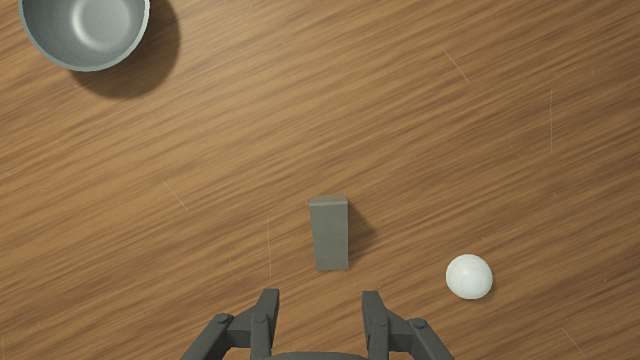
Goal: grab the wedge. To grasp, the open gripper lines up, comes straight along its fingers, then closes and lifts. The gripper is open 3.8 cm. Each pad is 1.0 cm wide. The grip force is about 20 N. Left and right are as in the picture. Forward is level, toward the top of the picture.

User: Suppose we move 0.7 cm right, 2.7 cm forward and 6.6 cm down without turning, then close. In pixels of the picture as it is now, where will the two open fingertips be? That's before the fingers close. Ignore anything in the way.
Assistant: (302, 214) and (360, 215)

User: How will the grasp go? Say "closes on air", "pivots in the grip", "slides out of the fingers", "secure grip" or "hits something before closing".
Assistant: closes on air
